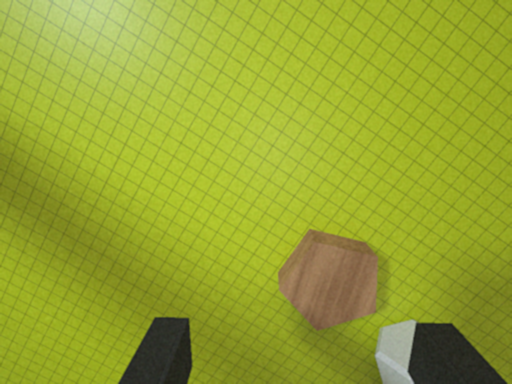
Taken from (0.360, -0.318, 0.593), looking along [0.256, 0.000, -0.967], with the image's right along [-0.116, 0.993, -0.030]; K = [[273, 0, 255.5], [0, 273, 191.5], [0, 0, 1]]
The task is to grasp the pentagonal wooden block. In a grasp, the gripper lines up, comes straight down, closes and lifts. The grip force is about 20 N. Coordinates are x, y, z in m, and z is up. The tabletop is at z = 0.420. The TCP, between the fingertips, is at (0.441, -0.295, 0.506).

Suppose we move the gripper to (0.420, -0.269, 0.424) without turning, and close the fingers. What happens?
A finger catches its edge, and pushes it aside.

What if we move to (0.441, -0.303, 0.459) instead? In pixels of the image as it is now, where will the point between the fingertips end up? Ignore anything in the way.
(274, 275)
